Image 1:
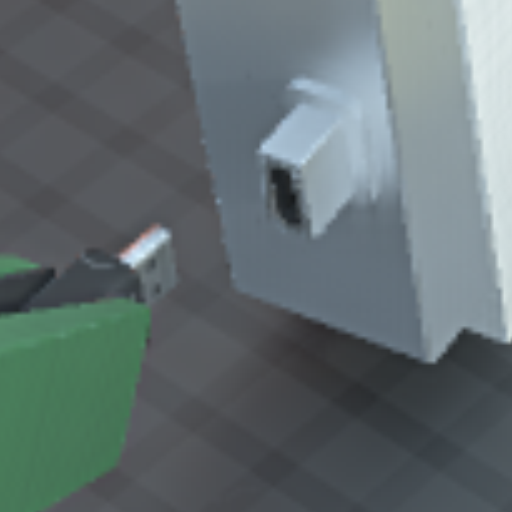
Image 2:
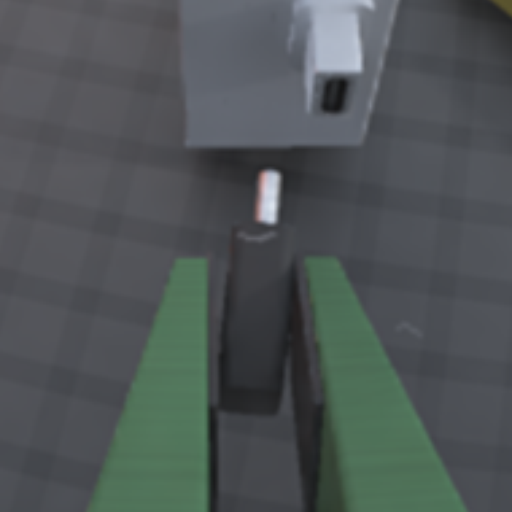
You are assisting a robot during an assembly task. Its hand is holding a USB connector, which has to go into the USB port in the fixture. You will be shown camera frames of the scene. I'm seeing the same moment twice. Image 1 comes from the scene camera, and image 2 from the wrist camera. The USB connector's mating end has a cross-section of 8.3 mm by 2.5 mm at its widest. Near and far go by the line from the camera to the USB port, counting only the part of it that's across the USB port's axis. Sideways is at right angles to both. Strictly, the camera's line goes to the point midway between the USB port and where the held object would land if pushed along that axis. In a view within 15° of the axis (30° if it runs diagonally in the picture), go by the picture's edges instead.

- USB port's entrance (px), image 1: (285, 196)
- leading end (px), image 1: (166, 254)
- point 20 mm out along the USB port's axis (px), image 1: (175, 323)
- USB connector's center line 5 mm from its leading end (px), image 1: (134, 282)
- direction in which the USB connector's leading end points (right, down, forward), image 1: [0.57, -0.56, 0.60]
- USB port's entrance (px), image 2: (334, 96)
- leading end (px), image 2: (268, 187)
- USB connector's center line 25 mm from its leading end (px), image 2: (249, 395)
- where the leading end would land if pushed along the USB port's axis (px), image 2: (266, 106)
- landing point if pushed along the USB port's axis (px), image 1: (224, 188)

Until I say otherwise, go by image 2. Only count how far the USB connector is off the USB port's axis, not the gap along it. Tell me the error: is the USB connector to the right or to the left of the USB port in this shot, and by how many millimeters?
To the left, 8.1 millimeters

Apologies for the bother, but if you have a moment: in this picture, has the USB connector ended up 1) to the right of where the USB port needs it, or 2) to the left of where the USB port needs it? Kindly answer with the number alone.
2

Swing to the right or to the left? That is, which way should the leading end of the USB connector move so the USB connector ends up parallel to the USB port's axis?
left

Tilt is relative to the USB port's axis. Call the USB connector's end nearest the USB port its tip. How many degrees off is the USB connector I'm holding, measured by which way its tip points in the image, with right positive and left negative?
6°

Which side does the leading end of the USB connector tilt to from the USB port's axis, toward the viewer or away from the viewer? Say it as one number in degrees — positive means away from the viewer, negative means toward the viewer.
3

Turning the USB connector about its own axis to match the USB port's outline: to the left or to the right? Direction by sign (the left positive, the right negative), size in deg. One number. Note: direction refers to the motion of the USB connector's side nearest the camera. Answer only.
0

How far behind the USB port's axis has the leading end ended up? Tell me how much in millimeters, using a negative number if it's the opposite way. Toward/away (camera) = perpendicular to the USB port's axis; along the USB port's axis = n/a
1.5

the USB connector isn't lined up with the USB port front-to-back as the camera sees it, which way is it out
back, away from the camera
